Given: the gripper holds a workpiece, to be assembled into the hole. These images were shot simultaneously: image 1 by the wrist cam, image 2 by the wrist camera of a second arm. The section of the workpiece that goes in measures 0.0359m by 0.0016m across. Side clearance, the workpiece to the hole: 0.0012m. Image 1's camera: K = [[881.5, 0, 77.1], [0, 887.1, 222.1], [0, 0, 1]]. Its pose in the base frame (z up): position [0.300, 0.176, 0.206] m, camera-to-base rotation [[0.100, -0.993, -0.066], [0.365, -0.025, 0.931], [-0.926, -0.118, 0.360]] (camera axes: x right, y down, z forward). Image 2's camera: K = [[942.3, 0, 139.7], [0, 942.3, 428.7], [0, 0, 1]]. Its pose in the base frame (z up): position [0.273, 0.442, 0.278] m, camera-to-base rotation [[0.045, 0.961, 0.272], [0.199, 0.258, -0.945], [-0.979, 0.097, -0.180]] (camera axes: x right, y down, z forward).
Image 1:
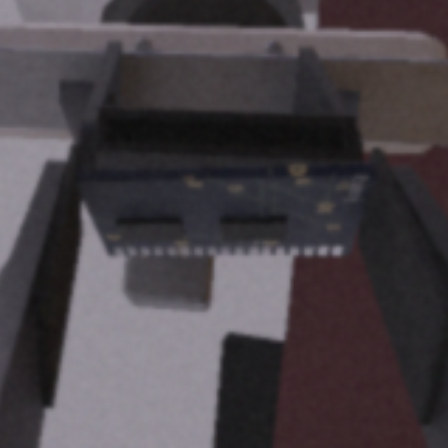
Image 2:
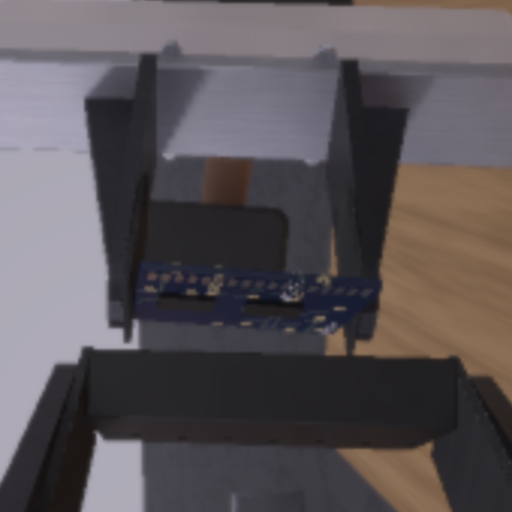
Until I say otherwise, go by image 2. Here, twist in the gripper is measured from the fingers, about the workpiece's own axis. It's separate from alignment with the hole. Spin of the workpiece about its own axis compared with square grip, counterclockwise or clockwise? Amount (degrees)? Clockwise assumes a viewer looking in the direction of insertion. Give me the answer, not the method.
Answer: 0°

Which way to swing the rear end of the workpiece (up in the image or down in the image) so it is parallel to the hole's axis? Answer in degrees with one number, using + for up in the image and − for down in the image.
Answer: 0

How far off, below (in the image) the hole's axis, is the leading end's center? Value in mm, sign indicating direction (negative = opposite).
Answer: -21

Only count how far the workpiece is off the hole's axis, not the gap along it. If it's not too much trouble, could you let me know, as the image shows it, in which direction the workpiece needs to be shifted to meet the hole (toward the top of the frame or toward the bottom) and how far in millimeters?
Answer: Toward the bottom of the frame, 21 mm

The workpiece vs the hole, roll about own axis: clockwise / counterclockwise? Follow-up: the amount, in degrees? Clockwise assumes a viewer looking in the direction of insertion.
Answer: counterclockwise, 1°

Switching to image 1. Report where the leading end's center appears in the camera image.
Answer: (225, 251)

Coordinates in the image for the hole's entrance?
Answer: (224, 132)

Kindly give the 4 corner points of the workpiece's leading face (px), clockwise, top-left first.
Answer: (109, 246), (348, 245), (349, 255), (108, 256)

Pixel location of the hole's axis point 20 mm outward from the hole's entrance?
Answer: (235, 70)

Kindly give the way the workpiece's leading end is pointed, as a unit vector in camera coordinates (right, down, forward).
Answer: [0.18, 0.34, 0.92]

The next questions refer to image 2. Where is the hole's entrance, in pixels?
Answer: (256, 417)

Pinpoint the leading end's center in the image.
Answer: (262, 275)

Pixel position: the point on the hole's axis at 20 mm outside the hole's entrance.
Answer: (249, 434)

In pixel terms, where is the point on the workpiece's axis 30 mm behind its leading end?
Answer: (233, 323)

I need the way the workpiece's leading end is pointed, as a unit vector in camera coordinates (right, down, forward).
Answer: [0.04, -0.12, -0.99]

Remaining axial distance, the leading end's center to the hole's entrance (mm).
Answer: 3 mm

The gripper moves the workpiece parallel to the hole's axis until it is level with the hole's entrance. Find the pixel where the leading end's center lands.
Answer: (263, 268)

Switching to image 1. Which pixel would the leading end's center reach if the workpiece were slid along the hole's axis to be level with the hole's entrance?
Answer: (224, 258)

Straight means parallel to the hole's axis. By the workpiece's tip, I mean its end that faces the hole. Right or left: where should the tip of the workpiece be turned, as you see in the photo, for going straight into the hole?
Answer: left

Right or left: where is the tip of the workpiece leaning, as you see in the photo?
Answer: right
